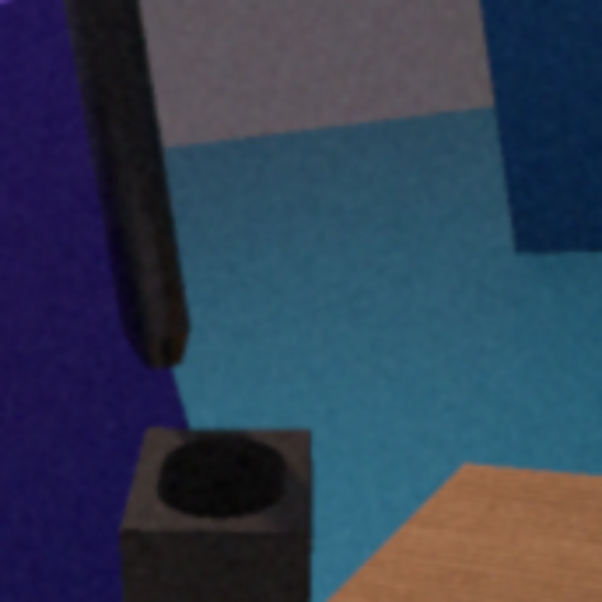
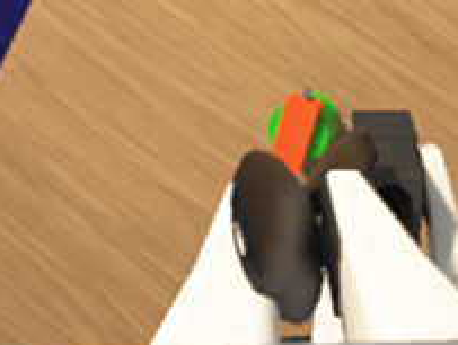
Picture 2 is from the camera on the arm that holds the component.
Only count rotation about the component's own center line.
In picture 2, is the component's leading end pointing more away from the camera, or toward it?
away
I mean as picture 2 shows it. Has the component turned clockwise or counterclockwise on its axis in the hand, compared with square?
counterclockwise
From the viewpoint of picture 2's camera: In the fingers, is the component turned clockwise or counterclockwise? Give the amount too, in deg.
21° counterclockwise
